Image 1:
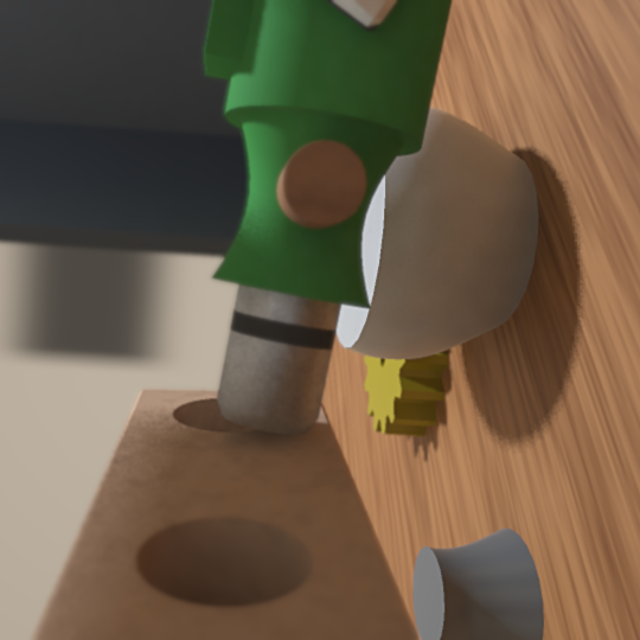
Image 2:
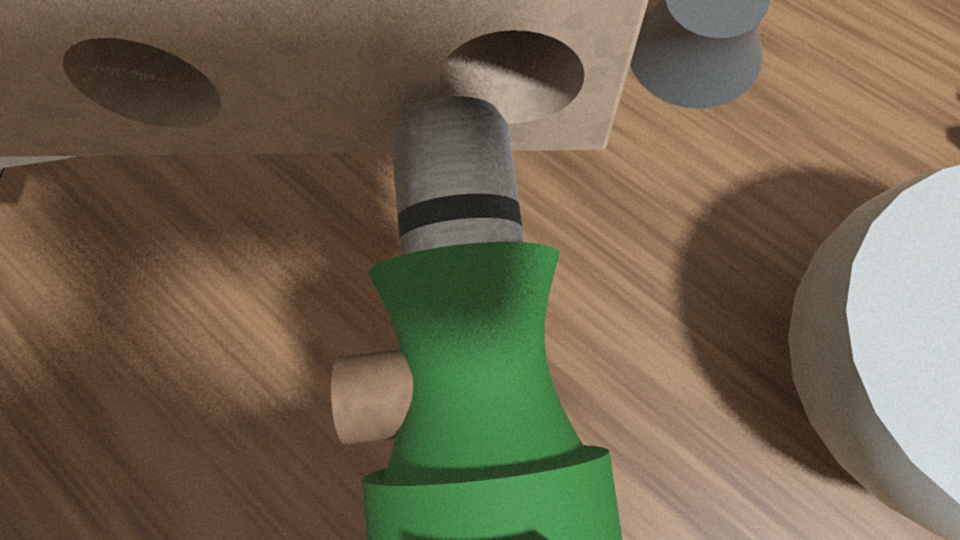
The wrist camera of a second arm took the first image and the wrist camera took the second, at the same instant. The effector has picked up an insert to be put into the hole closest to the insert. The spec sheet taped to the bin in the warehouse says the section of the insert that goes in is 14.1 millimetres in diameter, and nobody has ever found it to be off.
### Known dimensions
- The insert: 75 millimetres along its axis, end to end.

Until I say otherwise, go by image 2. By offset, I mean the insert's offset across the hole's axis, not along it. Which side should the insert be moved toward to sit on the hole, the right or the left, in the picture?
right
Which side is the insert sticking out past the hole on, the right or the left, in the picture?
left
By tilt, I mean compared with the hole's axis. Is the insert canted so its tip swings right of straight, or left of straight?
Left
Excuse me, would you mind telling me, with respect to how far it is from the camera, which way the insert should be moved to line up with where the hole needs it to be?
Nearer the camera
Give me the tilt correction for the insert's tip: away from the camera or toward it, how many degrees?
Away from the camera, 10°
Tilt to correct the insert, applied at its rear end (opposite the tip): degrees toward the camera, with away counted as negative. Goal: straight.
10°
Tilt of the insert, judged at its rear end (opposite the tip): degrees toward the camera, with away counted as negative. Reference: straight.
-10°
